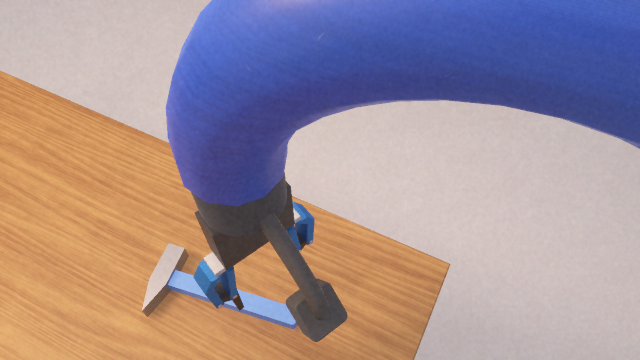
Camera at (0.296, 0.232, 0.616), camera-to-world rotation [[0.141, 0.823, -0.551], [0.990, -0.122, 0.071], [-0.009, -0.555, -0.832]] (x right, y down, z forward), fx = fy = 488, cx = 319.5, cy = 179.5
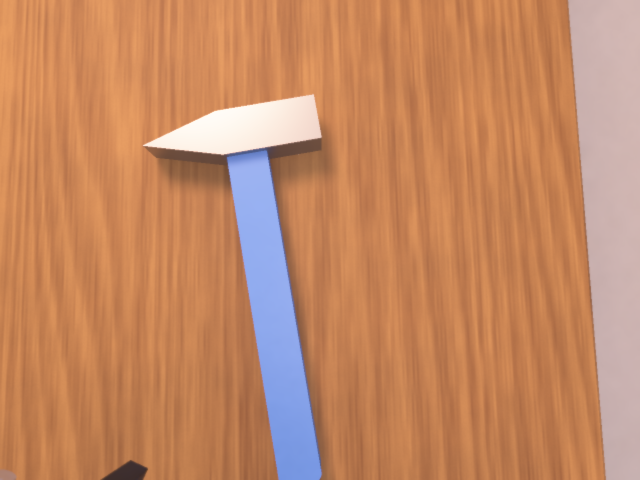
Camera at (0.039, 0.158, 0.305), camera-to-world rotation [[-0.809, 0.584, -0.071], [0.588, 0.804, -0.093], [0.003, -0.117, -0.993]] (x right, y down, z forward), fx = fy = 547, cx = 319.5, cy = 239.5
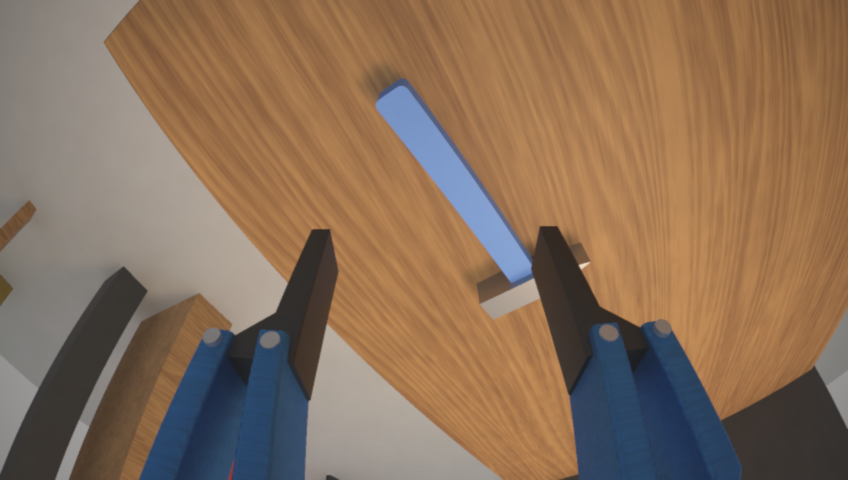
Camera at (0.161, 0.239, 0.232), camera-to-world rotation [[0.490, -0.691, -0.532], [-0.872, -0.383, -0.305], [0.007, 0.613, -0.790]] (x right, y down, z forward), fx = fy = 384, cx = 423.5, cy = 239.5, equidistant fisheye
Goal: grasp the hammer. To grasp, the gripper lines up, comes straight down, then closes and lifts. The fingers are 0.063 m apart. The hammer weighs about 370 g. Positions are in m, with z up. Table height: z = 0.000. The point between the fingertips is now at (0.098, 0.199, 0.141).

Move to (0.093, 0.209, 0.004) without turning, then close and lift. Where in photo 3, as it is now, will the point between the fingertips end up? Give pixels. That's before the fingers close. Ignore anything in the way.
(409, 108)

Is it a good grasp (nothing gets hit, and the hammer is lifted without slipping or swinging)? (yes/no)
no

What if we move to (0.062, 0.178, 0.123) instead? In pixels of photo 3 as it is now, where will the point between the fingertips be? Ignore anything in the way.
(432, 300)

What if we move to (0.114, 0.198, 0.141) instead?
(465, 215)

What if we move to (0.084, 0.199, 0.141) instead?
(414, 279)

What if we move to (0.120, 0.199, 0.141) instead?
(473, 199)

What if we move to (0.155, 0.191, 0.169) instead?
(619, 158)

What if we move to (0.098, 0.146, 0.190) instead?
(597, 424)
